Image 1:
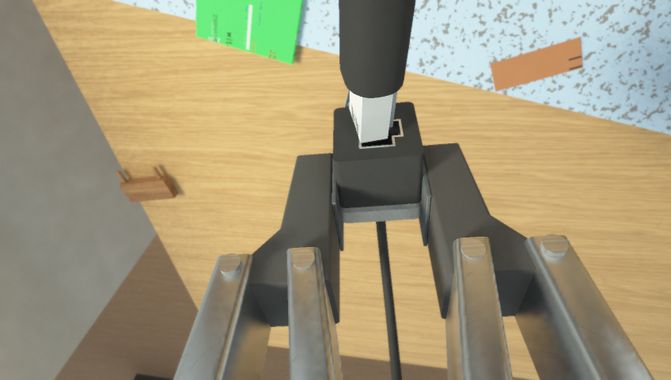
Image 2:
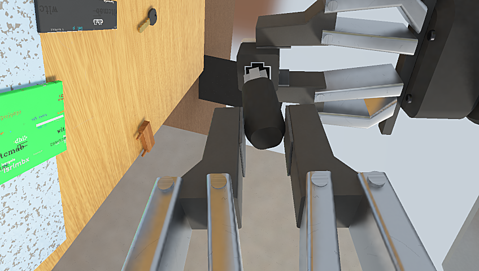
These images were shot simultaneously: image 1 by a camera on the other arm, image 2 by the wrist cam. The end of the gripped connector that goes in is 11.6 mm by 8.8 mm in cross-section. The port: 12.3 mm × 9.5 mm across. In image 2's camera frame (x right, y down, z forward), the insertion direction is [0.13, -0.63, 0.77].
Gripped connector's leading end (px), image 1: (367,124)
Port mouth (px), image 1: (375,129)
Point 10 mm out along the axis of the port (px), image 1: (373,94)
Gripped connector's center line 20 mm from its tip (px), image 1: (372,54)
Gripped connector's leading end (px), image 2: (256,77)
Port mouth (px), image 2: (257,73)
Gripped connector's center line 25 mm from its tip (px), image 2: (259,99)
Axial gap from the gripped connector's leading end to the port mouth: 1 mm
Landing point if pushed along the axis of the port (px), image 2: (256,76)
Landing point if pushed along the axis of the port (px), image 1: (368,128)
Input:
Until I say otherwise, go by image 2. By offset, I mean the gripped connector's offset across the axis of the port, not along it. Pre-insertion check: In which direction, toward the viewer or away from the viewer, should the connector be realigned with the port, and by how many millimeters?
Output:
Toward the viewer, 2 mm
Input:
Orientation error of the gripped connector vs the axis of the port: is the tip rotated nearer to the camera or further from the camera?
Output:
Further
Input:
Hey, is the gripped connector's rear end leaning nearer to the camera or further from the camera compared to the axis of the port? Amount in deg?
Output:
7° nearer
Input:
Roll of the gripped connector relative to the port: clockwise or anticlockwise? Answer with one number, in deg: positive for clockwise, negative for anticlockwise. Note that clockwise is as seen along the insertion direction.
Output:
-12
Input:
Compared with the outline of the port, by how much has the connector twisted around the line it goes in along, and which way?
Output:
Anticlockwise, 12°.
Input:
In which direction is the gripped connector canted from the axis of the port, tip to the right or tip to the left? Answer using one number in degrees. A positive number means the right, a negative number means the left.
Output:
-8
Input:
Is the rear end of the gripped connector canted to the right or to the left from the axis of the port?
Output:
Right
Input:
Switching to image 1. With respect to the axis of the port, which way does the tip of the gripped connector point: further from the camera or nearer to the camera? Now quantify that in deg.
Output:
9° further
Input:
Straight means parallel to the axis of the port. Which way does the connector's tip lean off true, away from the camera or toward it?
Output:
Away
